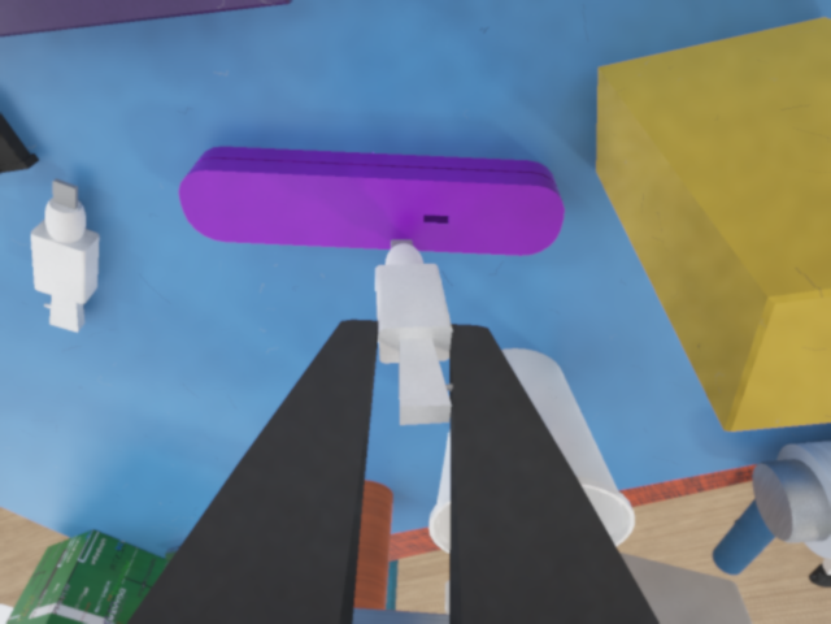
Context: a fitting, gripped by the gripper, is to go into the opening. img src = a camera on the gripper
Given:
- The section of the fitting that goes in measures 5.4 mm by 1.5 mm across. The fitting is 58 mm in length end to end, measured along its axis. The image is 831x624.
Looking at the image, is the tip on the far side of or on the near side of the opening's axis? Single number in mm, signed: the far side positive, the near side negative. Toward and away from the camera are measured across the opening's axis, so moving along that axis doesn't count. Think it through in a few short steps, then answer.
Tip at [401, 242], opening at [436, 219]
Gap along the axis ≈ 0.5 mm
Pushed straight in, it lands at [401, 241]
Its miss has a component of 22.9 px to the far side
Scale that way ≈ 3.28 px/mm
Offset = 22.9 / 3.28 = 7.0 mm
=> 7.0
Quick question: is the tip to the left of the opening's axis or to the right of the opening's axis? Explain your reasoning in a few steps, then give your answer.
Tip at [401, 242], opening at [436, 219]
Gap along the axis ≈ 0.5 mm
Pushed straight in, it lands at [401, 241]
Its miss has a component of 33.8 px left
Scale that way ≈ 3.88 px/mm
Offset = 33.8 / 3.88 = 8.7 mm
=> Left
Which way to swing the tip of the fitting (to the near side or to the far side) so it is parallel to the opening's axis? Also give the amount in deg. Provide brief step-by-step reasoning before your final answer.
If it were straight, the fitting would be seen about 35° from end-on
It's seen about 31° from end-on
Its tail end leans 35 - 31 = 4° to the near side, so its tip points to the far side
=> 4° to the near side
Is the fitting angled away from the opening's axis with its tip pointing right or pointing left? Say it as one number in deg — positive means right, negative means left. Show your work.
Tip at [401, 242]
50 mm back along its center line: [420, 381]
If it were straight, that would be at [387, 396]
The difference has a component of 32.2 px right
At about 5.38 px/mm, that's 32.2 / 5.38 = 6.0 mm
Its tail end leans asin(6.0 / 50) = 7° that way, so its tip points left
=> -7
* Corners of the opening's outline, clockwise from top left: [424, 215], [448, 216], [448, 224], [423, 223]
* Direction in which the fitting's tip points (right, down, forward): [-0.09, -0.62, 0.78]
